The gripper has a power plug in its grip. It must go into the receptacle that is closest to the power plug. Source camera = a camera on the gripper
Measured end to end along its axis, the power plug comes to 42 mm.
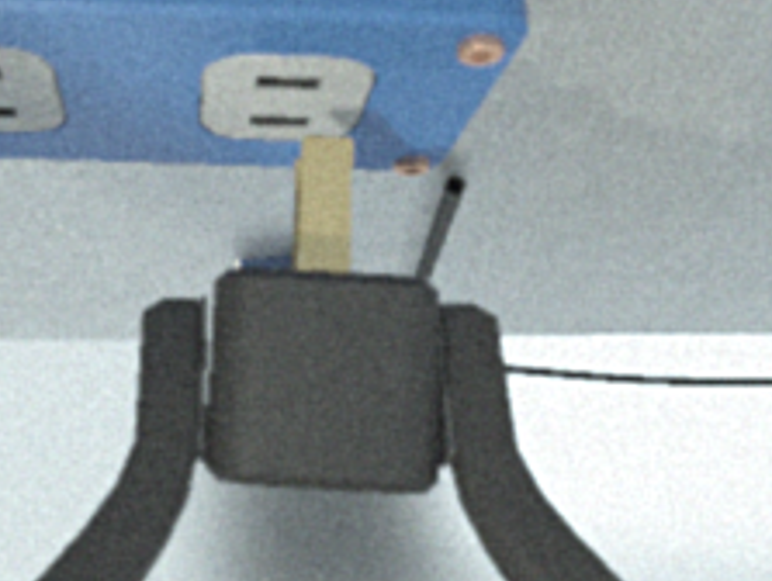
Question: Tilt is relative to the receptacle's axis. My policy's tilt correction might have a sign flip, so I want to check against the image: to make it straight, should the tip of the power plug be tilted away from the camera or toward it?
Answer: The tip should be tilted away from the camera.

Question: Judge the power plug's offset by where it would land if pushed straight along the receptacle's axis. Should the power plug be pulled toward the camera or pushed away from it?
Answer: pulled

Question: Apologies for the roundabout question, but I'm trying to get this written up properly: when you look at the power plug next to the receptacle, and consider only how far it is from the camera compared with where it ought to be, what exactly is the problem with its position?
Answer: It's too far from the camera

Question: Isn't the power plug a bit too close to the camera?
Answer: No

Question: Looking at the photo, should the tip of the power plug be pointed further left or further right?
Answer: It should be pointed further left.

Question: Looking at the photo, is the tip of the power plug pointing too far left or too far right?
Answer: It's pointing too far right.

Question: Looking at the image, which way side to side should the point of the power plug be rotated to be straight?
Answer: Left

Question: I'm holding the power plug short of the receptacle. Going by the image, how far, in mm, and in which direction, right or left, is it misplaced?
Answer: 5.1 mm, right

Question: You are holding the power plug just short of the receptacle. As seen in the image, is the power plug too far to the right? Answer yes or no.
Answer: Yes

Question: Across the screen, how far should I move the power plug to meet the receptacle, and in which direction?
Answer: 5.1 mm to the left
